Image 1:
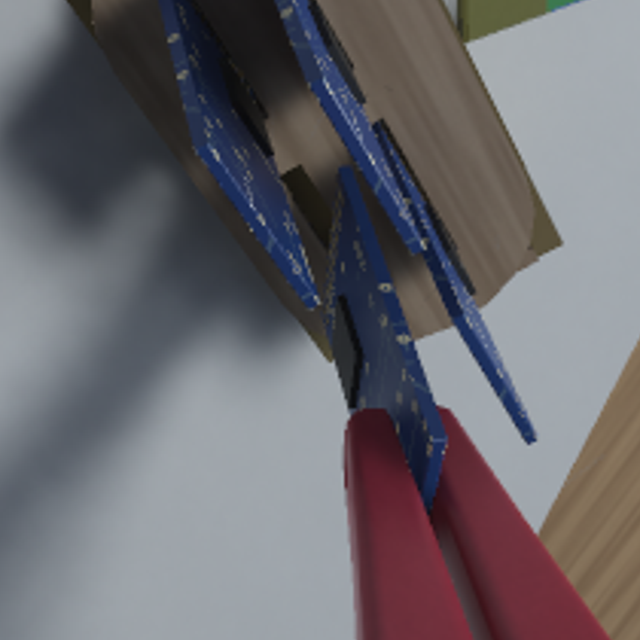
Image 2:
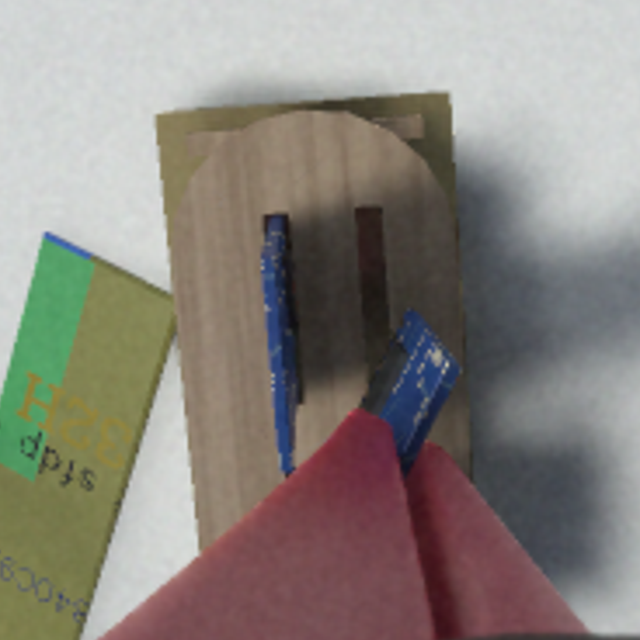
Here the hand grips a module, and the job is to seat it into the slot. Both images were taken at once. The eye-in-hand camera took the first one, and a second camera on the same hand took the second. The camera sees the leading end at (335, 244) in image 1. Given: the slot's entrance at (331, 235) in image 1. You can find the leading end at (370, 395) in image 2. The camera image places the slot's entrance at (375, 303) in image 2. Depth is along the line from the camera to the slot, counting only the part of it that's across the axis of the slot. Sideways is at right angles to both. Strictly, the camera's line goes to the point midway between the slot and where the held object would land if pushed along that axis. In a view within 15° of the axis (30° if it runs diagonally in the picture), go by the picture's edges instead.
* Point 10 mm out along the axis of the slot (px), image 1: (346, 278)
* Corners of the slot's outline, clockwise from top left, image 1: (276, 177), (300, 163), (381, 289), (359, 301)
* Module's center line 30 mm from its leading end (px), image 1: (388, 412)
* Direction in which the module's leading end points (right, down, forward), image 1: [-0.10, -0.69, 0.72]
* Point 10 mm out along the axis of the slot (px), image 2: (378, 315)
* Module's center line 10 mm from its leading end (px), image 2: (375, 409)
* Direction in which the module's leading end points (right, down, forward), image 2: [-0.04, -0.19, 0.98]
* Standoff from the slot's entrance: 14 mm
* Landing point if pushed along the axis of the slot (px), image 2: (366, 373)
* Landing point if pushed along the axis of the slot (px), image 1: (313, 182)
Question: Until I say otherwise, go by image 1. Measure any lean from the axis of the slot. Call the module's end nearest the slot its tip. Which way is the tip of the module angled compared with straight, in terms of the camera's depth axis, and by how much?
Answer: Toward the camera, 2°
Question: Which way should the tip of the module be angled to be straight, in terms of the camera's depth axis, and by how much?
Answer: Away from the camera, 2°
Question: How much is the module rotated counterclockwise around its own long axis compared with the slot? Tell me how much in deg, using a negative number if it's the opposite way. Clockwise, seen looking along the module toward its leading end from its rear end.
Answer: -31
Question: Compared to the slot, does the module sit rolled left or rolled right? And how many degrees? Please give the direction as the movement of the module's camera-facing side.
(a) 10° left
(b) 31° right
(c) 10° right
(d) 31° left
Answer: b
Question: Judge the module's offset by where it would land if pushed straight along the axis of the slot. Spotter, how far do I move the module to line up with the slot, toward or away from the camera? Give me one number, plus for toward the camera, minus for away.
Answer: -10 mm
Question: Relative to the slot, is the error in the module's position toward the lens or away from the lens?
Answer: Toward the lens
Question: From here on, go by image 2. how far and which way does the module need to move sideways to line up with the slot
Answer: 1 mm right
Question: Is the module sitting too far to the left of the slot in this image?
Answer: Yes
